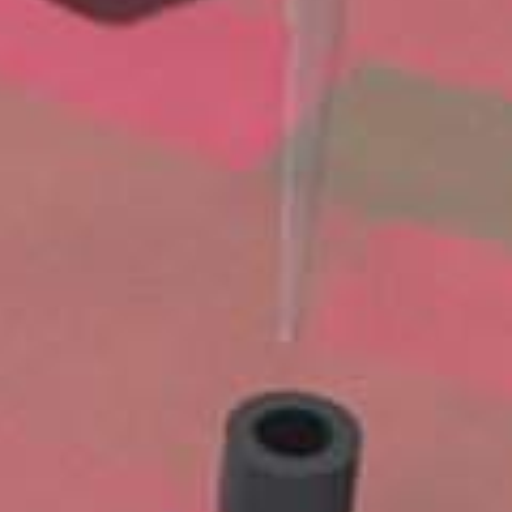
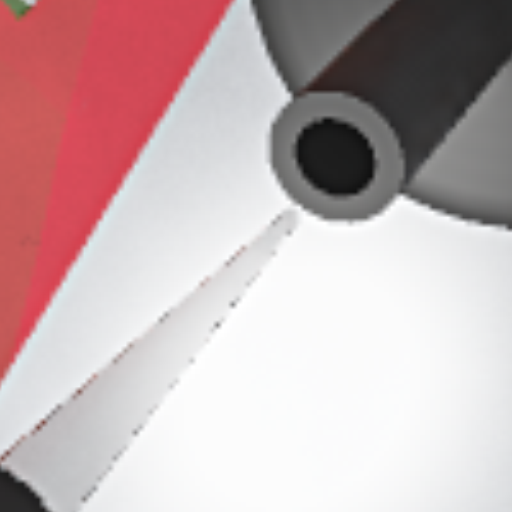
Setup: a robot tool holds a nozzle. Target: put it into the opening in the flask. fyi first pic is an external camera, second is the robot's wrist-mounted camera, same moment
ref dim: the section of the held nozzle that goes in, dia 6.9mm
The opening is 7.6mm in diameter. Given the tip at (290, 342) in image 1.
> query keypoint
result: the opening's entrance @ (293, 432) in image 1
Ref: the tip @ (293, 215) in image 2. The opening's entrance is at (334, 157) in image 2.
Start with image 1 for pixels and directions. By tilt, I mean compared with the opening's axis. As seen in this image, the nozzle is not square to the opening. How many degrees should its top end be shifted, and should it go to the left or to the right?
2 degrees, to the right
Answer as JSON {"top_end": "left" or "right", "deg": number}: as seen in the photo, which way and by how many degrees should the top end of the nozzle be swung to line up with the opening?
{"top_end": "right", "deg": 2}
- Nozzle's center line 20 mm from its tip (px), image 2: (195, 319)
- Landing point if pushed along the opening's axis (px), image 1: (279, 429)
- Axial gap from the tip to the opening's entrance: 10 mm
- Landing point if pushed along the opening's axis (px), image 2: (333, 171)
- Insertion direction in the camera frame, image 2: [0.49, -0.26, 0.83]
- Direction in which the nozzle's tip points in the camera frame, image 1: [0.04, 0.76, 0.65]
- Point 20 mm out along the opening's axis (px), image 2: (253, 246)
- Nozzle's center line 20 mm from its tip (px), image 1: (305, 157)
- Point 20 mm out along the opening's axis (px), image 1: (314, 259)
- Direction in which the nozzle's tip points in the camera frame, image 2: [0.52, -0.28, 0.80]
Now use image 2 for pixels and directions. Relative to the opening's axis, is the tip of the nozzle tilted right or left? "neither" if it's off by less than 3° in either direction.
neither
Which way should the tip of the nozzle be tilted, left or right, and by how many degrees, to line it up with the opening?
Left, 2 degrees
